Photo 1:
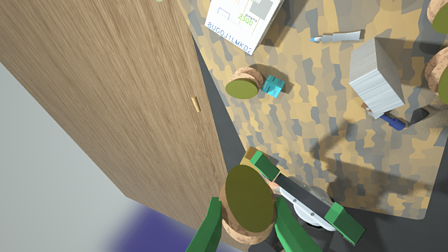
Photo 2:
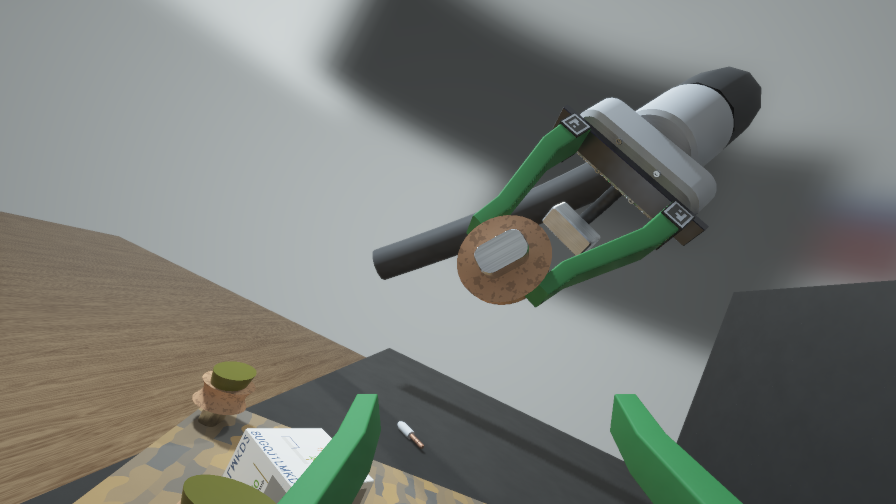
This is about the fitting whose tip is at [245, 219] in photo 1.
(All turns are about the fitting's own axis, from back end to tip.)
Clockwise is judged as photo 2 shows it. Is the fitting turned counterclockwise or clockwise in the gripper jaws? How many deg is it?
Clockwise, 13°
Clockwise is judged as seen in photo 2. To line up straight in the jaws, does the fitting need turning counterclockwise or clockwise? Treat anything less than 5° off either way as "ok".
Counterclockwise
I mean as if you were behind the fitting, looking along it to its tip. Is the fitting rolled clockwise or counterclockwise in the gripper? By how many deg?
Counterclockwise, 13°
